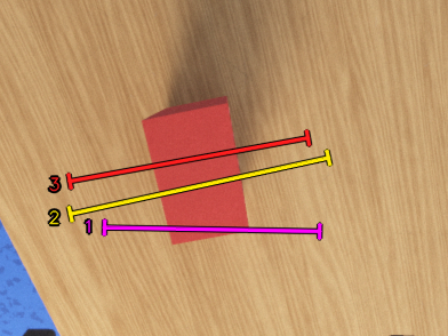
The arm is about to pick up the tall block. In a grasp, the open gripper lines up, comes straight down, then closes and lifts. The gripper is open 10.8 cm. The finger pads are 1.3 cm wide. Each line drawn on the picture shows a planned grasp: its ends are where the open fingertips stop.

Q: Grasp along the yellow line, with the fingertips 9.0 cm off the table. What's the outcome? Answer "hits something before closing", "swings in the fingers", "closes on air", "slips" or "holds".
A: closes on air
